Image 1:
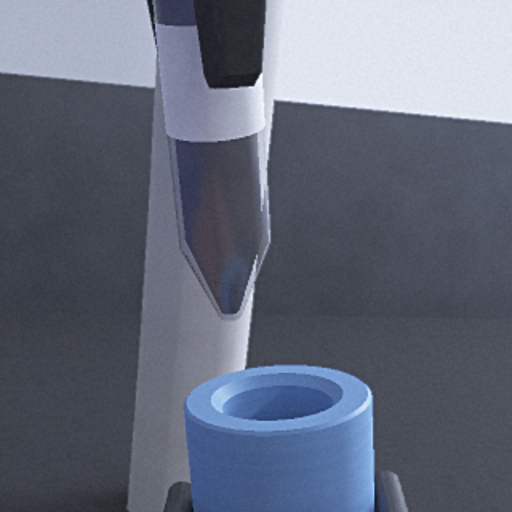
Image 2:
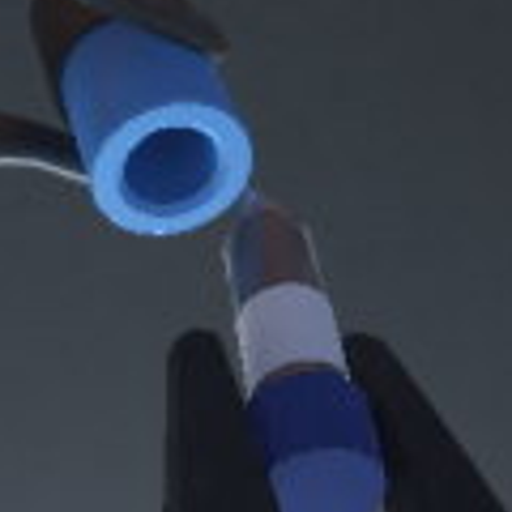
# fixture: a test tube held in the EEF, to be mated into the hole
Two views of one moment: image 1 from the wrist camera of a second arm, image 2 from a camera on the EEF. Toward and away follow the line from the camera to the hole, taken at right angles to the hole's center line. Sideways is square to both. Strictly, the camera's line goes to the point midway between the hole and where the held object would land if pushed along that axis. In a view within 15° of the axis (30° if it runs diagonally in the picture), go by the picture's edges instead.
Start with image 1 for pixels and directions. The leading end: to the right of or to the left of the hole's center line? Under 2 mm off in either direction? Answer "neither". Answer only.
left

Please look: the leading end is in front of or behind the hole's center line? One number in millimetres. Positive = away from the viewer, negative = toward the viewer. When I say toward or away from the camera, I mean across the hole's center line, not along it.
7.5

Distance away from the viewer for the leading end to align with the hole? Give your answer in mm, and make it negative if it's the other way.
-7.5

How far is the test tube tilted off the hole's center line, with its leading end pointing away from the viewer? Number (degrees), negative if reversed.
10

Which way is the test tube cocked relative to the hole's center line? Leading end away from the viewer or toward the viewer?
away
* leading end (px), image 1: [230, 316]
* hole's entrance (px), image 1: [276, 395]
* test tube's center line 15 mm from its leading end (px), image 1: [221, 200]
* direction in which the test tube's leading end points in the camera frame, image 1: [0.06, 0.86, 0.50]
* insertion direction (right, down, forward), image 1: [0.07, 0.94, 0.34]
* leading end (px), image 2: [255, 198]
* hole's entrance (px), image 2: [173, 171]
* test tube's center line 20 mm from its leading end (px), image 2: [280, 301]
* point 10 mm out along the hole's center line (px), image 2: [192, 220]
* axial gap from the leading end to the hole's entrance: 8.1 mm
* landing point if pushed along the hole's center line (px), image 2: [237, 159]
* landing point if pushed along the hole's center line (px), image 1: [235, 377]

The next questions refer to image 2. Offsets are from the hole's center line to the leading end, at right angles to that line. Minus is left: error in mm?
8.6 mm

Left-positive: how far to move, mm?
8.6 mm
